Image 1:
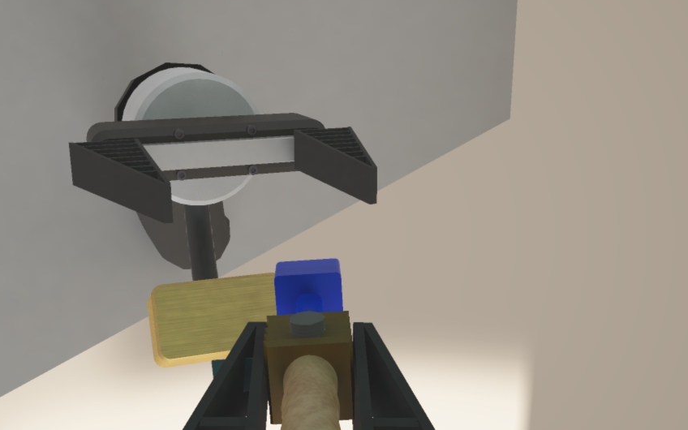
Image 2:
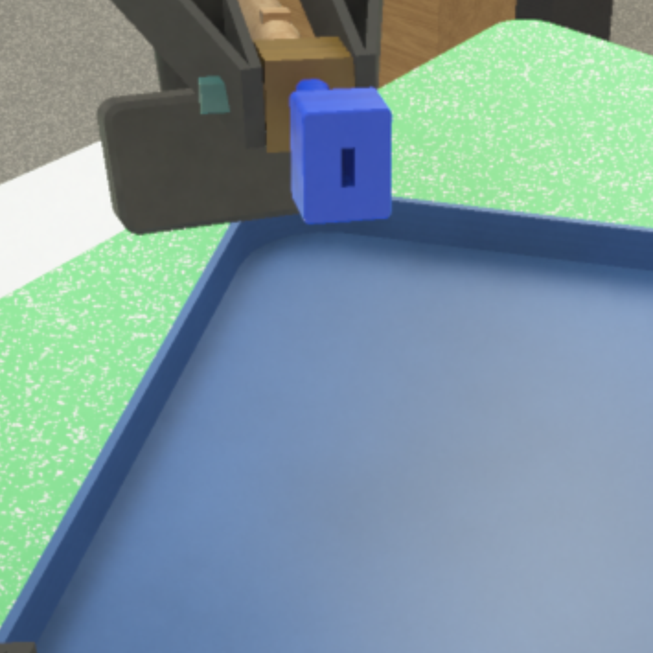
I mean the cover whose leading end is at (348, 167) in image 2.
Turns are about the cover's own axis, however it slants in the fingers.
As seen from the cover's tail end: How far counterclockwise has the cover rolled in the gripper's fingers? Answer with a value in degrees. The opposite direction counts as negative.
4.1
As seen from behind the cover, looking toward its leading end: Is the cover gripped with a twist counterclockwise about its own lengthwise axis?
yes
